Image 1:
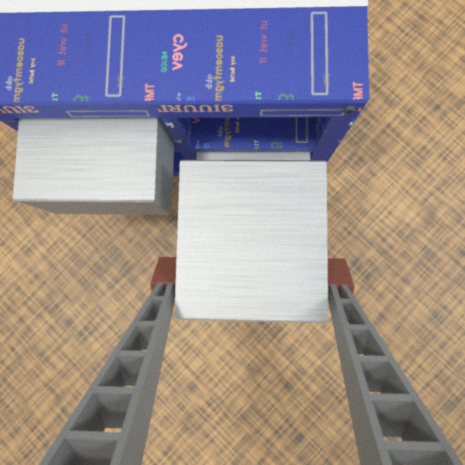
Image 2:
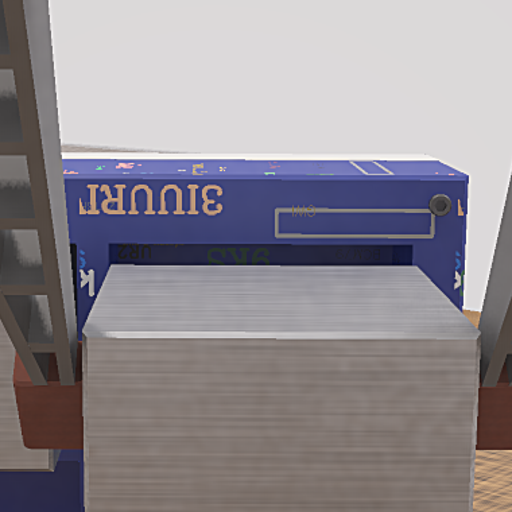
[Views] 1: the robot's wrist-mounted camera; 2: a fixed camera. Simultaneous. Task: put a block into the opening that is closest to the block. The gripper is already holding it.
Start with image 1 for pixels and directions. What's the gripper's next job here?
It's lined up and straight, so push it straight in.
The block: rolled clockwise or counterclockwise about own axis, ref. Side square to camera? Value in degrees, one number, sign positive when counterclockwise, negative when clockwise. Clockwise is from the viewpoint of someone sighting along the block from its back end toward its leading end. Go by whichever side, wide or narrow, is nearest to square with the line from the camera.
0
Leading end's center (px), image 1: (252, 171)
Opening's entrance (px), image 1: (253, 134)
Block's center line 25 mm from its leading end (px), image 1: (251, 230)
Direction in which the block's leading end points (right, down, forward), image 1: [0.02, -0.99, 0.12]
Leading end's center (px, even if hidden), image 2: (262, 356)
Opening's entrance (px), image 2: (259, 339)
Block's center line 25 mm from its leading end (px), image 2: (268, 390)
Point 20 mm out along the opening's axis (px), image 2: (264, 362)
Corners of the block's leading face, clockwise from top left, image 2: (115, 268), (412, 269), (405, 442), (117, 441)
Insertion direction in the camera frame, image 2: [-0.01, -0.21, 0.98]
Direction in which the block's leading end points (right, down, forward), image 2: [-0.01, -0.21, 0.98]
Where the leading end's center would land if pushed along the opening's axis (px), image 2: (259, 338)
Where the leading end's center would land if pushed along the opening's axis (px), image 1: (252, 134)
